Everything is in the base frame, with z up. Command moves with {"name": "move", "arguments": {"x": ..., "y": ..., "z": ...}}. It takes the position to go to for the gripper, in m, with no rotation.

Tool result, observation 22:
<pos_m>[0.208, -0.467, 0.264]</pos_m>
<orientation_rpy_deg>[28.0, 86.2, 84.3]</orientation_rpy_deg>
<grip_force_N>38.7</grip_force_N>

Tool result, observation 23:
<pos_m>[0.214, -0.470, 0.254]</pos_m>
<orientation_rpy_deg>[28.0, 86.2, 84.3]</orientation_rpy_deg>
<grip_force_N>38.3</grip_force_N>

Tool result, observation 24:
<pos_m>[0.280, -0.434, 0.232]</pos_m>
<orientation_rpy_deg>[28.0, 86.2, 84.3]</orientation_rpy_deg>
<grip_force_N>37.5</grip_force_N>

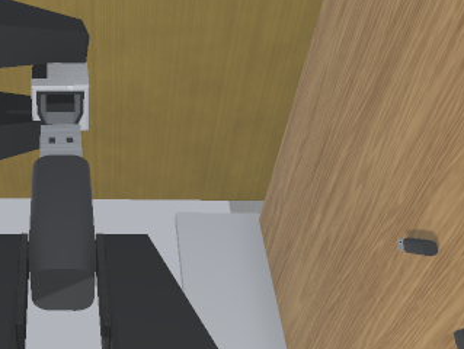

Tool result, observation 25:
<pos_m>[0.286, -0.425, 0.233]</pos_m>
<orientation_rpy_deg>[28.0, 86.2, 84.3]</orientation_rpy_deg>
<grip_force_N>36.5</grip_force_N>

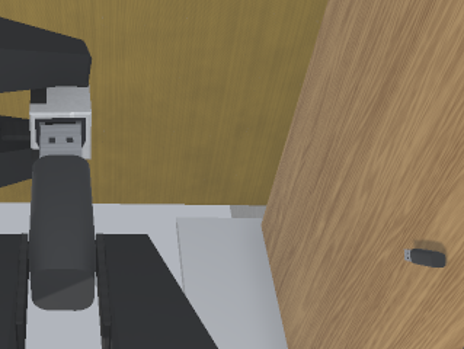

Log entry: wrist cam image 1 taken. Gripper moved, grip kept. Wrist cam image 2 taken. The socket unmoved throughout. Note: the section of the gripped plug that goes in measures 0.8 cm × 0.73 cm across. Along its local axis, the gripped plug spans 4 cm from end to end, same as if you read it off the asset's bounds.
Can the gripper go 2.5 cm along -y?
{"name": "move", "arguments": {"x": 0.286, "y": -0.450, "z": 0.233}}

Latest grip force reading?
36.5 N
